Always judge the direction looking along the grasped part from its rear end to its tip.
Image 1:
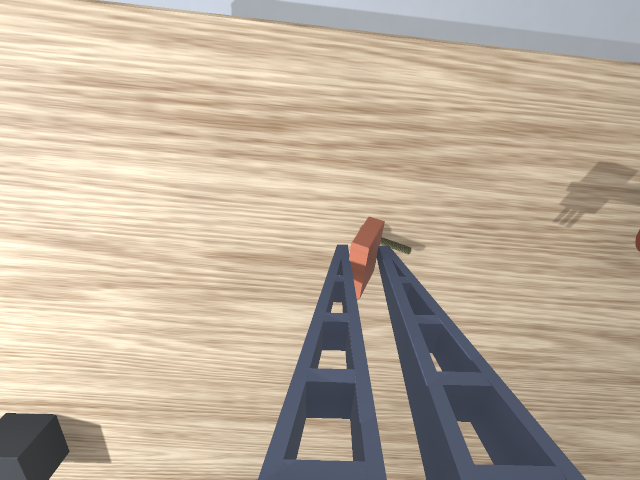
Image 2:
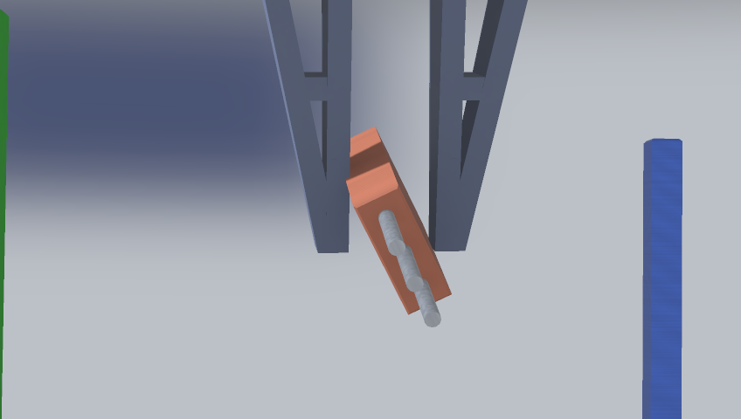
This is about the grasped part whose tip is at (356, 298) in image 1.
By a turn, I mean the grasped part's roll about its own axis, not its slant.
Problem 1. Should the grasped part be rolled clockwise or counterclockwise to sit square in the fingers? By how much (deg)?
Counterclockwise, 27°
